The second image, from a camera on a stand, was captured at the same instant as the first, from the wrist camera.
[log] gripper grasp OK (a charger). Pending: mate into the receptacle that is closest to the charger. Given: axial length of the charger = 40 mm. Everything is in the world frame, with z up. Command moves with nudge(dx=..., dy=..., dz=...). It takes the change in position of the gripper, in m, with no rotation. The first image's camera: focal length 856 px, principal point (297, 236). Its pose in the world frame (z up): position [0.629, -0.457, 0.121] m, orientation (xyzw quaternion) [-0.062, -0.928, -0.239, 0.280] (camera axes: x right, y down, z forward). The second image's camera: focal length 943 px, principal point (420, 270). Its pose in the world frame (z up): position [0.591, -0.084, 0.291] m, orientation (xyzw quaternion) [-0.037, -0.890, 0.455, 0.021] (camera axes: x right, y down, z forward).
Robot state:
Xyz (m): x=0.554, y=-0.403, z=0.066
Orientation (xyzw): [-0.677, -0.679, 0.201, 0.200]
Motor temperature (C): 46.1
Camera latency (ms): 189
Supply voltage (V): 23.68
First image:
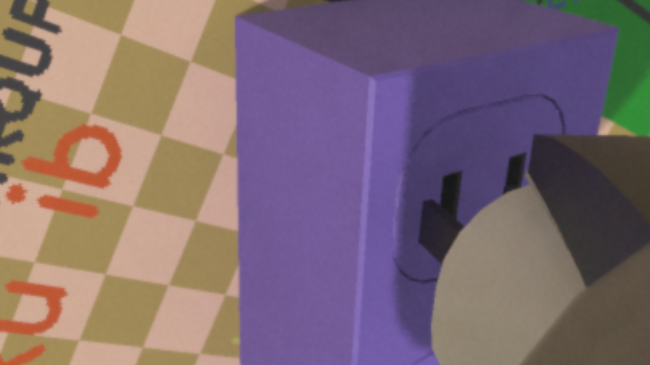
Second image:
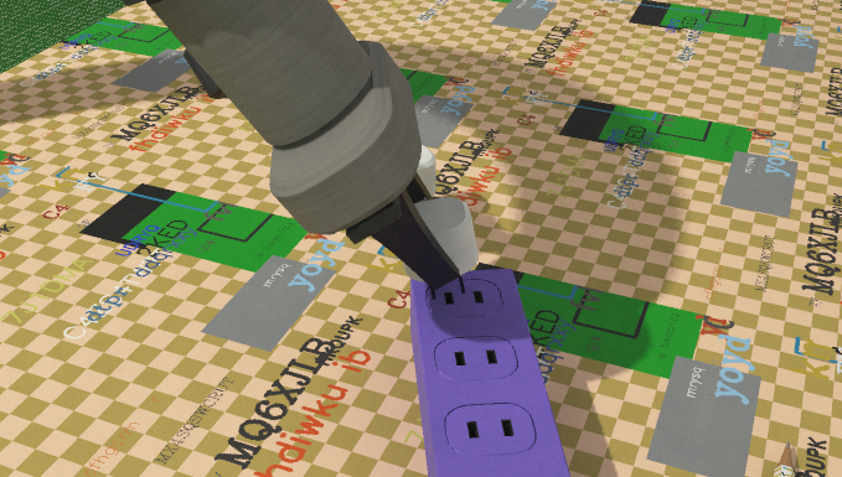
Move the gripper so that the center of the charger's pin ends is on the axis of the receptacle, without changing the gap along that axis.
nudge(dx=-0.007, dy=0.000, dz=0.000)
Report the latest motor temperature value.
46.1 C
